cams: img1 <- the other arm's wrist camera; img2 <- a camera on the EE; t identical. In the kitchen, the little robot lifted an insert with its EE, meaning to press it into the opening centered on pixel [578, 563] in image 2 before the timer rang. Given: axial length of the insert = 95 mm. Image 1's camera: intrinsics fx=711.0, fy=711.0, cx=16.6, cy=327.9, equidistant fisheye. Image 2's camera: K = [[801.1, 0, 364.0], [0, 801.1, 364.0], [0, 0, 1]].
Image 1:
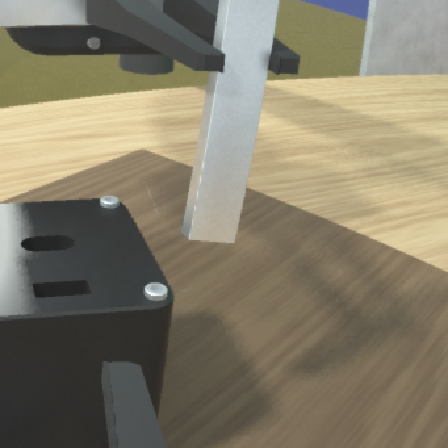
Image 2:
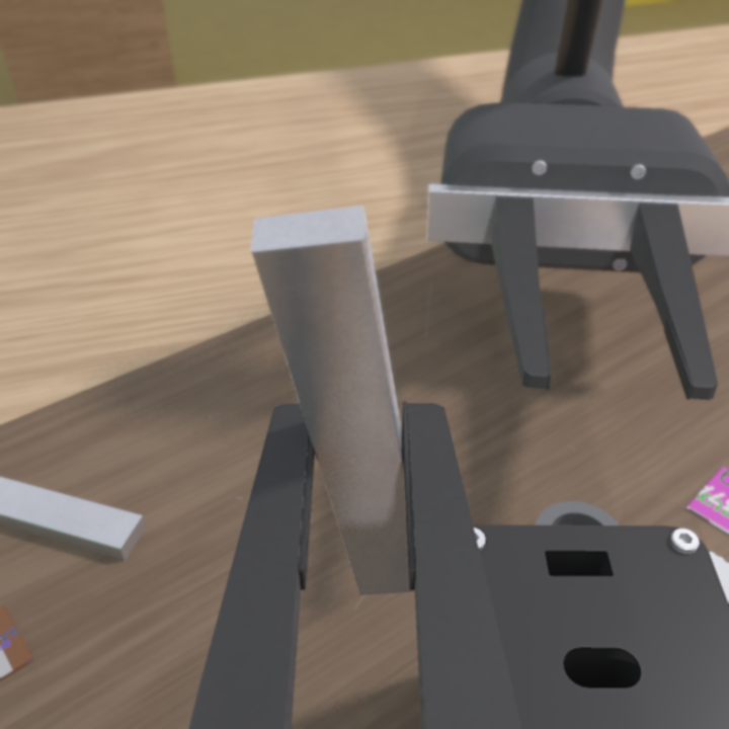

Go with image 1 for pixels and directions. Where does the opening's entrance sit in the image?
x=61, y=288
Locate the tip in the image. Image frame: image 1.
x=208, y=237
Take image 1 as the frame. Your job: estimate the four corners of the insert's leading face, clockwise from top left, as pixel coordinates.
x=180, y=231, x=226, y=235, x=235, y=243, x=188, y=239
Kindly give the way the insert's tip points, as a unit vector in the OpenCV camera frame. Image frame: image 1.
[-0.10, 0.89, 0.45]
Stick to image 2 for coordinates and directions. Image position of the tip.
x=392, y=578
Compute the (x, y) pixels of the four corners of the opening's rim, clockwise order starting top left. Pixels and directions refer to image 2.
x=544, y=550, x=607, y=550, x=614, y=576, x=549, y=576
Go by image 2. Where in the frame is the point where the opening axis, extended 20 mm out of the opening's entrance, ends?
x=594, y=506
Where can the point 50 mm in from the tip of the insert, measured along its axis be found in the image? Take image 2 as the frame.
x=358, y=440
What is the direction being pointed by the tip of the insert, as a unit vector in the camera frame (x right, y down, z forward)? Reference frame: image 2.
[0.13, 0.65, 0.74]
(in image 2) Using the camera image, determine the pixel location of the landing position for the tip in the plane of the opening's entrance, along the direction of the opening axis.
x=391, y=598
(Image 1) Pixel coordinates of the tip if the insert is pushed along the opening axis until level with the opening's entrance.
x=204, y=261
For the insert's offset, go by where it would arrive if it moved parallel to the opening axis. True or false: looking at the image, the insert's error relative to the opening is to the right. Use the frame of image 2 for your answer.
False
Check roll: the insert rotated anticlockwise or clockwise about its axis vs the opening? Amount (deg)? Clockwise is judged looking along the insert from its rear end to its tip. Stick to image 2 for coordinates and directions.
0°
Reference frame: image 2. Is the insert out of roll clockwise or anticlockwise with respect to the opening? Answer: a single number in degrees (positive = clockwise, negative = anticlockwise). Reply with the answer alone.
0
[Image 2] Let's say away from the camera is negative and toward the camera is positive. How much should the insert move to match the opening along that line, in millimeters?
-19.1 mm
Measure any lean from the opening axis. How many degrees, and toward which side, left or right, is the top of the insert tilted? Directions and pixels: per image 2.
5 degrees, left
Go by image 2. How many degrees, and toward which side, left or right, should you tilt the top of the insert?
5 degrees, right
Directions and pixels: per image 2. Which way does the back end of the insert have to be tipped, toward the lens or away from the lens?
Away from the lens
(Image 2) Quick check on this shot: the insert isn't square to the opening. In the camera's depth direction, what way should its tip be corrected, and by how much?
Toward the camera, 9°
